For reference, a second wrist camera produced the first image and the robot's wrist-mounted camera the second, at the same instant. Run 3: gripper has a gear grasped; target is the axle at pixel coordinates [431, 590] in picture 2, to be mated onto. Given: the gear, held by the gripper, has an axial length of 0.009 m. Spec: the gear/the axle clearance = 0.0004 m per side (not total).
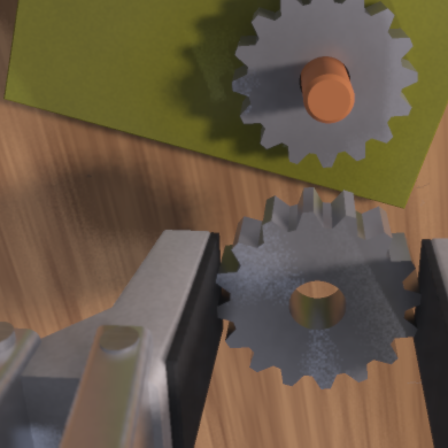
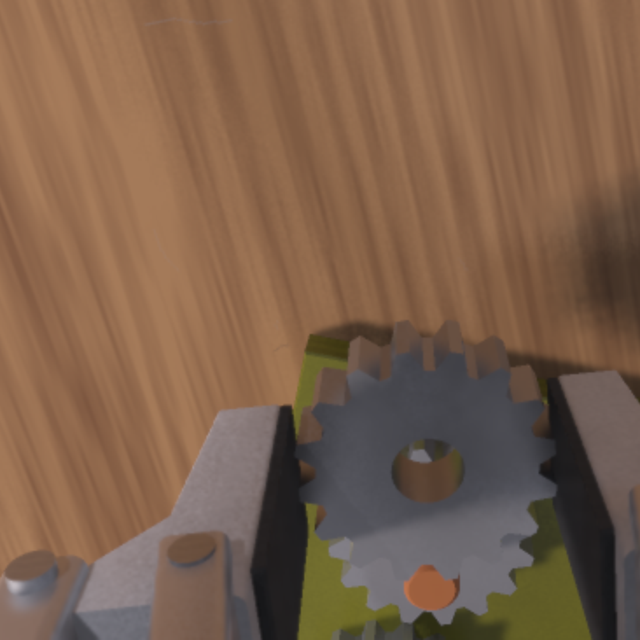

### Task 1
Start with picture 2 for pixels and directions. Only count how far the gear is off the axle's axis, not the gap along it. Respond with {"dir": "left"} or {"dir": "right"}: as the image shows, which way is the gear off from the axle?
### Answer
{"dir": "left"}
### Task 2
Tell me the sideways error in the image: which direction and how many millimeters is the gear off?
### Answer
Left, 1.3 mm
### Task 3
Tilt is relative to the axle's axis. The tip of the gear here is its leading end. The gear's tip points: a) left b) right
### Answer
a
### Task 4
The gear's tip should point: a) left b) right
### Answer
b
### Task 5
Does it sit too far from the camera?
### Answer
No.
